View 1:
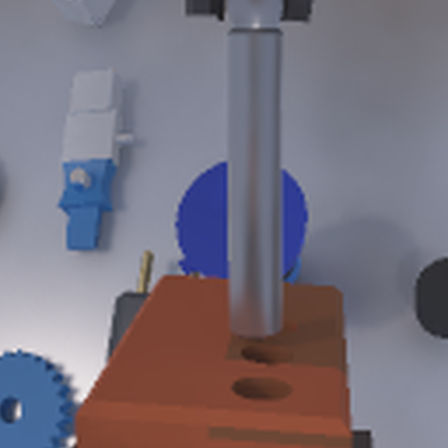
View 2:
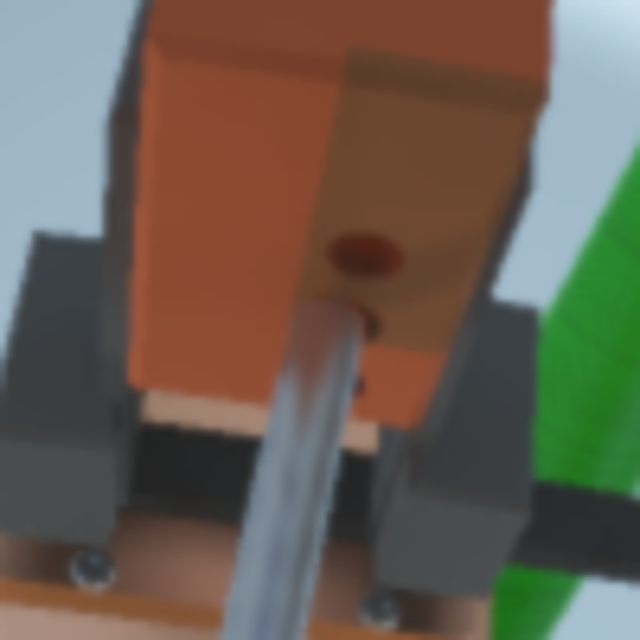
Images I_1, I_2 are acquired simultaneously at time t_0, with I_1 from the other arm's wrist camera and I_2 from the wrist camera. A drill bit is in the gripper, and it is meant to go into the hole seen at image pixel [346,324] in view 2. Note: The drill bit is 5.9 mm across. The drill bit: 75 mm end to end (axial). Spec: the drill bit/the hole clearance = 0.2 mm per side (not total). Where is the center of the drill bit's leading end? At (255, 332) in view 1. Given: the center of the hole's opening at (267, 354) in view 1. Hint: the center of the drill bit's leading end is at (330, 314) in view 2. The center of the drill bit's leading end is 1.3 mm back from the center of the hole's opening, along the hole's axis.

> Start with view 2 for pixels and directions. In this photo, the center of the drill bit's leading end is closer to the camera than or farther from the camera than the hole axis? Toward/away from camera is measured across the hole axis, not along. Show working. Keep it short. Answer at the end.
View 2: leading end at (330, 314), hole at (346, 324)
View 1: leading end at (255, 332), hole at (267, 354)
Let g be the gap along the axis, d the offset away from view 2's camera, and s the offset to the right in view 2
s ≈ -1.4 mm
In view 2 it looks -0.6 mm out along the axis: 0.84 g + 0.54 d = -0.6
In view 1 it looks 2.4 mm out along the axis: 0.93 g - 0.36 d + 0.01 s = 2.4
Solving: g = 1.4 mm, d = -3.2 mm
So: closer
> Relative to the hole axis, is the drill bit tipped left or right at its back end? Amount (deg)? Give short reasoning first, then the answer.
Leading end at (330, 314)
20 mm back along its center line: (281, 543)
If it were straight, that would be at (301, 543)
The difference has a component of 20.1 px left
At about 13.69 px/mm, that's 20.1 / 13.69 = 1.5 mm
Its back end leans asin(1.5 / 20) = 4° that way, so its leading end points right
So: left, 4°
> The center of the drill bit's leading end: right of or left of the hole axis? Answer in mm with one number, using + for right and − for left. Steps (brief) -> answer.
Leading end at (330, 314), hole at (346, 324)
Gap along the axis ≈ 1.3 mm
Pushed straight in, it lands at (331, 300)
Its miss has a component of 17.7 px left
Scale that way ≈ 12.58 px/mm
Offset = 17.7 / 12.58 = 1.4 mm
So: -1.4
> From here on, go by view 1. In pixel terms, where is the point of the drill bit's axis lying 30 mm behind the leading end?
(254, 63)
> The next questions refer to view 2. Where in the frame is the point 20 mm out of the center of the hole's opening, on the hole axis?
(320, 547)
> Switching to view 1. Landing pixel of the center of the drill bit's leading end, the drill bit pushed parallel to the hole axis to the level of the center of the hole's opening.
(255, 343)
